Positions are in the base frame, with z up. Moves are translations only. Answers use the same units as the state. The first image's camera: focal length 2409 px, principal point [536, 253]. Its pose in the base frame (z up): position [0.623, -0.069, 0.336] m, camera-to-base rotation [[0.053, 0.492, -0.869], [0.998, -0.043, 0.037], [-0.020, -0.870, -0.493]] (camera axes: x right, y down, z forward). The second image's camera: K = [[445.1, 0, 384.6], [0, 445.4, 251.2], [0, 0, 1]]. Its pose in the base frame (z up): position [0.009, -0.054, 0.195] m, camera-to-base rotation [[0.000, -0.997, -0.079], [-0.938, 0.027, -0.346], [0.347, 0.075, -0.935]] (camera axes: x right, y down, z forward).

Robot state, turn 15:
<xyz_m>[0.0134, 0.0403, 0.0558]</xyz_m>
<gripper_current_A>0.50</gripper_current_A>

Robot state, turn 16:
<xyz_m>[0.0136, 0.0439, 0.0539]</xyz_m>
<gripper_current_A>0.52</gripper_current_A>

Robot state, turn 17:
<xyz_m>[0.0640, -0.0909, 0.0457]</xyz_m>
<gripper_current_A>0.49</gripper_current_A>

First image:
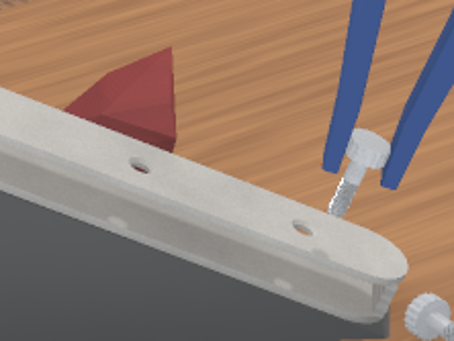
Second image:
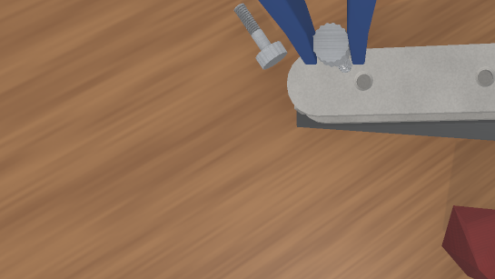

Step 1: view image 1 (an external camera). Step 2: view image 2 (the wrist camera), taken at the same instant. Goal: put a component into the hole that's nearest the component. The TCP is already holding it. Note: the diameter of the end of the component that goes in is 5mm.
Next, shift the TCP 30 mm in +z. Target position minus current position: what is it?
[0.0000, 0.0000, 0.0300]
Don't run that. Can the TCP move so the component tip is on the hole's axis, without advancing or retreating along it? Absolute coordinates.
[0.0613, -0.0955, 0.0480]
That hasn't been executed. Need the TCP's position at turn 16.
[0.0136, 0.0439, 0.0539]
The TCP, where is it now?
[0.0640, -0.0909, 0.0457]
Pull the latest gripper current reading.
0.49 A
